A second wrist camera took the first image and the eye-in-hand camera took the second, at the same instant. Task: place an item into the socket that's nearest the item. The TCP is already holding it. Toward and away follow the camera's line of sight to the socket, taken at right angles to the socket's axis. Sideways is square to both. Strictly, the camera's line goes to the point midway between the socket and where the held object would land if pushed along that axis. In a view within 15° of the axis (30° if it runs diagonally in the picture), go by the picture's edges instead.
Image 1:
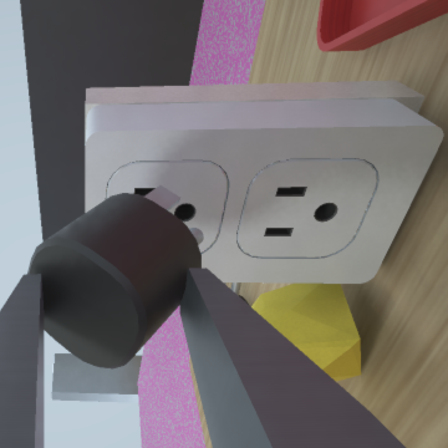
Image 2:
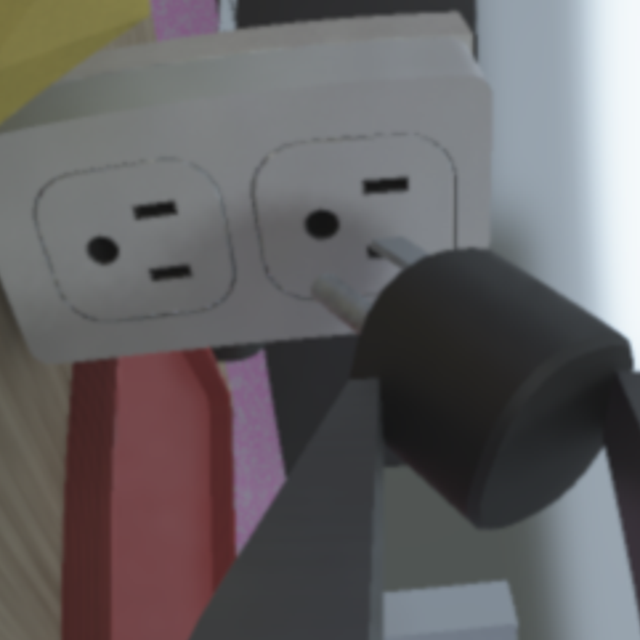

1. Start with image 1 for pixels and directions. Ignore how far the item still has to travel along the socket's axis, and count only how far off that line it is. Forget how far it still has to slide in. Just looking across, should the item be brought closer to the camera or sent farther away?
farther away
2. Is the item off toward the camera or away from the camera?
toward the camera
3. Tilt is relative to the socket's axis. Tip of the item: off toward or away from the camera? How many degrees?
Away, 14°
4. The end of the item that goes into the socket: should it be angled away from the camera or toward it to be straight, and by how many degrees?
Toward the camera, 14°
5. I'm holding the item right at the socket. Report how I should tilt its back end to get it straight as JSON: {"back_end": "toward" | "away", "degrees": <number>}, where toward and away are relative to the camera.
{"back_end": "away", "degrees": 14}
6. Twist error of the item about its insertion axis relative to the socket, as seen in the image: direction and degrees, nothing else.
clockwise 18°
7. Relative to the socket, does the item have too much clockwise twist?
Yes.
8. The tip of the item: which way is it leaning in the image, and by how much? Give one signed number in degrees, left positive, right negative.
-31°
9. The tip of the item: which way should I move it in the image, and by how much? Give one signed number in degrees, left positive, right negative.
31°
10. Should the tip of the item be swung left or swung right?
It should be swung left.
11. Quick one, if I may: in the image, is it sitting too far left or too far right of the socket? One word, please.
right
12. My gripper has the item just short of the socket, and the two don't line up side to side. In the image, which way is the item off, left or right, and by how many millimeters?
Right, 2.6 mm
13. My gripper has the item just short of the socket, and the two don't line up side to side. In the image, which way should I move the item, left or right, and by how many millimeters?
Left, 2.6 mm
